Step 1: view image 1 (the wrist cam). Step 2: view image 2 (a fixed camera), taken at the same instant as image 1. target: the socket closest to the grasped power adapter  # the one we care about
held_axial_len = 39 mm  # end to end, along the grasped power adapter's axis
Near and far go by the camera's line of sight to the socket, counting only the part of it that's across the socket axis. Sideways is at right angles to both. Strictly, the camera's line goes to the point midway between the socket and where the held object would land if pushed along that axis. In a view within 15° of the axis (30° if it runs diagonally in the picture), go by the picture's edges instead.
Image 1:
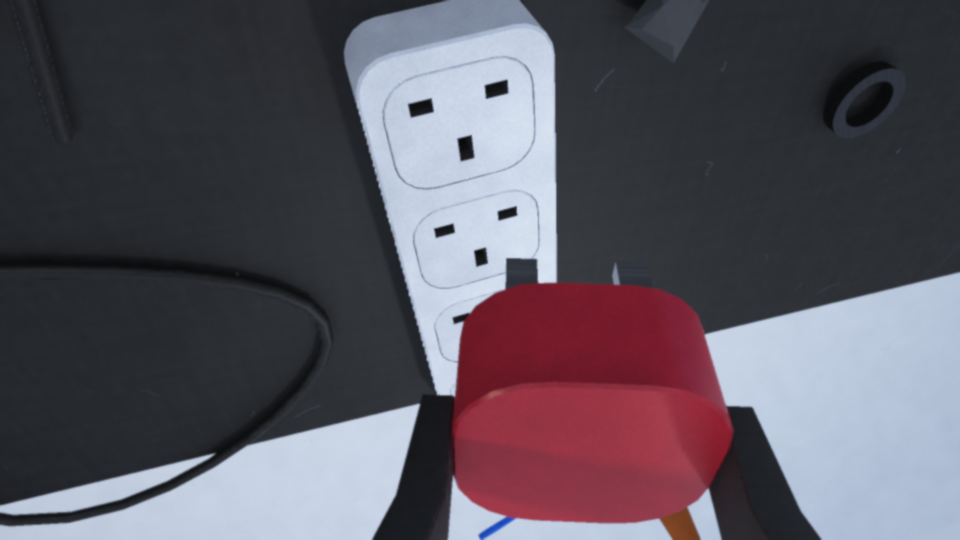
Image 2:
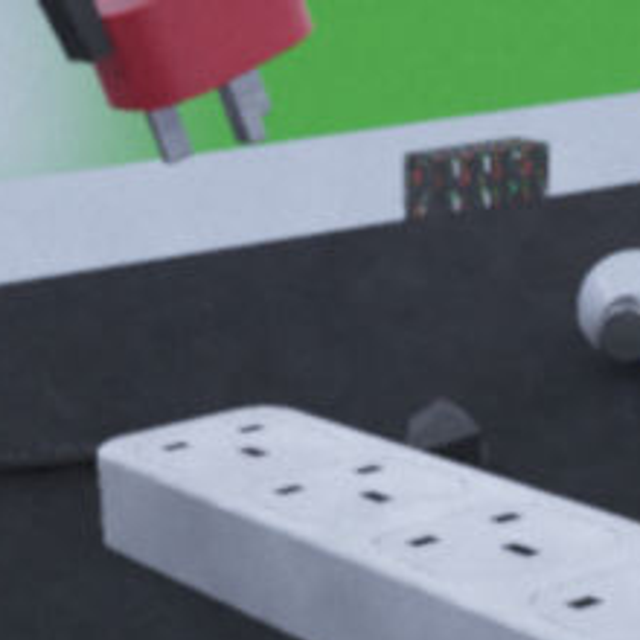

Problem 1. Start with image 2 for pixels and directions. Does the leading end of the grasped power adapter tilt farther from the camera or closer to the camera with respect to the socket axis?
farther
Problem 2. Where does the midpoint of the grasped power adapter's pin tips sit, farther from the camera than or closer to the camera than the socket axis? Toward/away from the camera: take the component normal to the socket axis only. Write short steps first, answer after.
Image 2: leading end at (237, 139), socket at (235, 445)
Image 1: leading end at (570, 298), socket at (463, 127)
Let g be the gap along the axis, d the offset away from image 2's camera, and s the offset to the right in image 2
s ≈ 3.6 mm
In image 2 it looks 68.8 mm out along the axis: 0.96 g + 0.28 d = 68.8
In image 1 it looks 4.1 mm across the axis (right is positive): 0.76 d + 0.65 s = 4.1
Solving: g = 71.0 mm, d = 2.3 mm
Final answer: farther
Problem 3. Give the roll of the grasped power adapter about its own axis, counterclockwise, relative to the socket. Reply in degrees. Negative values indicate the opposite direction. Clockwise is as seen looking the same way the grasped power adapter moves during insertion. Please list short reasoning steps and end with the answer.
Across its leading end, its midline runs from (185, 168) to (288, 112)
Matched to the socket, that would run from (189, 168) to (284, 112)
So it's rolled about 7° clockwise
Final answer: -7
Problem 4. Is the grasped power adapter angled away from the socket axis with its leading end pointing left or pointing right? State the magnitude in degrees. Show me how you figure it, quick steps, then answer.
Leading end at (237, 139)
30 mm back along its center line: (189, 13)
If it were straight, that would be at (231, 1)
The difference has a component of 42.2 px left
At about 4.53 px/mm, that's 42.2 / 4.53 = 9.3 mm
Its tail end leans asin(9.3 / 30) = 18° that way, so its leading end points right
Final answer: right, 18°
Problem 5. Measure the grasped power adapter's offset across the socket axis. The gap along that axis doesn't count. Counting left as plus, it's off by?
-3.6 mm
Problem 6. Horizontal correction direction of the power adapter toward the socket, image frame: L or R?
L
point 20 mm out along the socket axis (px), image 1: (482, 166)
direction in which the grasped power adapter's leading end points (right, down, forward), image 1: [0.04, -0.67, 0.74]
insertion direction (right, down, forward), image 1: [-0.28, -0.69, 0.67]
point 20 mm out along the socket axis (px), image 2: (231, 363)
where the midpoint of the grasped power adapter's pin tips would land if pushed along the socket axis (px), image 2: (250, 441)
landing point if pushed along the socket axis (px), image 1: (477, 123)
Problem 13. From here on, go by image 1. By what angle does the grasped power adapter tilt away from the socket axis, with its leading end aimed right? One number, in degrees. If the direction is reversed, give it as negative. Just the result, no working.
16
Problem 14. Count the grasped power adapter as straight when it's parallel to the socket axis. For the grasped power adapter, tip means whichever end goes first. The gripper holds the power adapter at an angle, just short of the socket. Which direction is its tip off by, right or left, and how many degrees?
Right, 16 degrees
